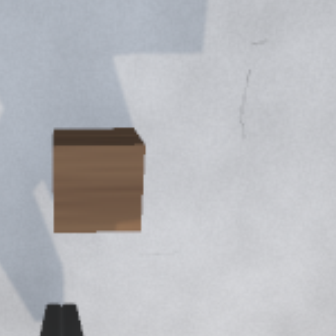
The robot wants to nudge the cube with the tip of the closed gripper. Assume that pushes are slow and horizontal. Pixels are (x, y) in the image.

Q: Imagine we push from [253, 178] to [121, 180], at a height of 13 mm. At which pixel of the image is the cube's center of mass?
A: [95, 178]

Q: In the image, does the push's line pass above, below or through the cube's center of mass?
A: Through it

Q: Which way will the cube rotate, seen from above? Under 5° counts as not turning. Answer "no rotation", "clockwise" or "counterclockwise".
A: no rotation
